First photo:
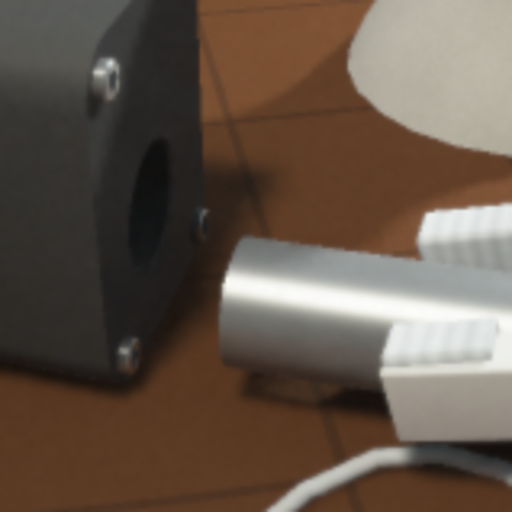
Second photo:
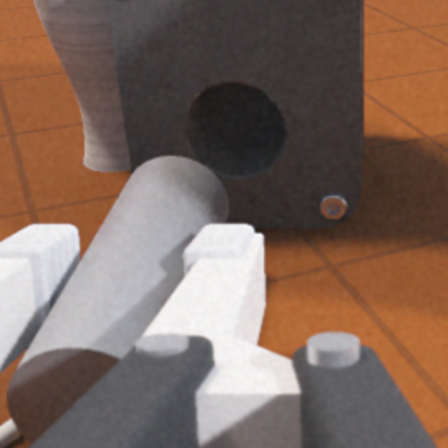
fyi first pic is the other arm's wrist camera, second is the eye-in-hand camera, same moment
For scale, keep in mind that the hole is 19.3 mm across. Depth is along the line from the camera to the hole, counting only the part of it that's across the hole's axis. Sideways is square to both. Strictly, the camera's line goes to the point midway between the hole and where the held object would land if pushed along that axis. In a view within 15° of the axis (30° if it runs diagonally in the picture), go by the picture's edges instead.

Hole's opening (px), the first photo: [152, 205]
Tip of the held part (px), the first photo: [237, 301]
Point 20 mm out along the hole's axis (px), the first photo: [284, 225]
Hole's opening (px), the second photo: [235, 131]
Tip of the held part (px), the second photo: [177, 203]
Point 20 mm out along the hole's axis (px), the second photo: [219, 174]
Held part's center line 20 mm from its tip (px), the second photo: [152, 259]
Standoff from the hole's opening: 15 mm
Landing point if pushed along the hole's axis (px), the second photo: [192, 169]
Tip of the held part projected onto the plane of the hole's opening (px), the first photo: [135, 285]
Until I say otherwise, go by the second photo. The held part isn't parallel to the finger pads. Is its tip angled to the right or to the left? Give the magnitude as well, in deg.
0.0 degrees
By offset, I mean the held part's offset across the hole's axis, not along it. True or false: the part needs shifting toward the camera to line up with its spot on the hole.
True
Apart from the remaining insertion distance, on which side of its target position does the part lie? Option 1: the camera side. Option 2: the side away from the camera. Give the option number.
2
